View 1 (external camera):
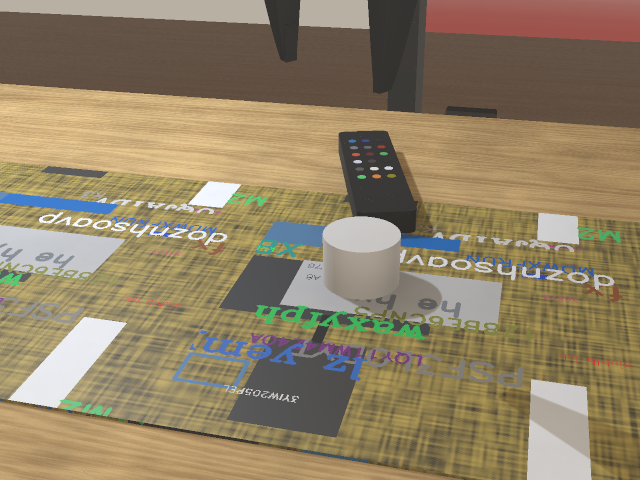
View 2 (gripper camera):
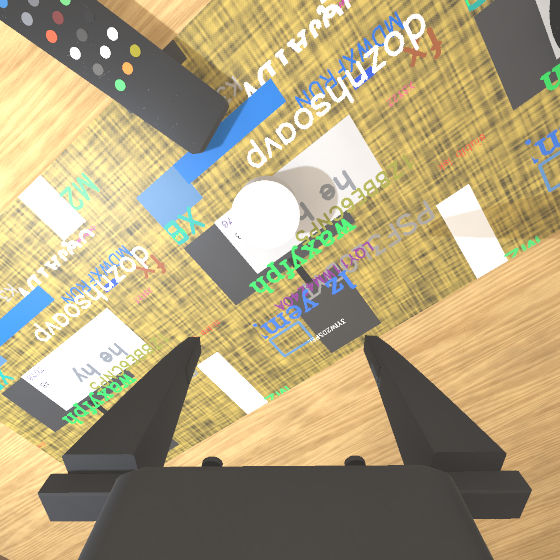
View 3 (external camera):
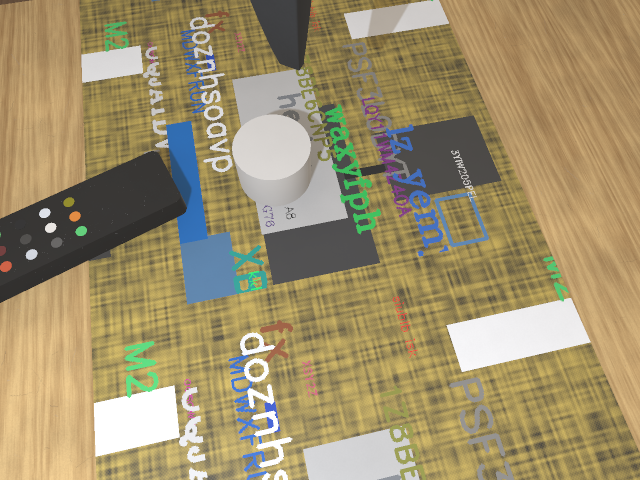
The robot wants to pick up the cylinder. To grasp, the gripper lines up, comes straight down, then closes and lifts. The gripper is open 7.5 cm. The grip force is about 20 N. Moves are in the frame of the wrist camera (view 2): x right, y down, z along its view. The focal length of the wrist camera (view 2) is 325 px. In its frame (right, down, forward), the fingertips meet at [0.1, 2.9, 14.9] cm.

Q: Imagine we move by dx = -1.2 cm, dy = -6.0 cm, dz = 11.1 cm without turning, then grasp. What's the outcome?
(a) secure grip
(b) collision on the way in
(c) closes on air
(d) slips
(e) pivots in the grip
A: d
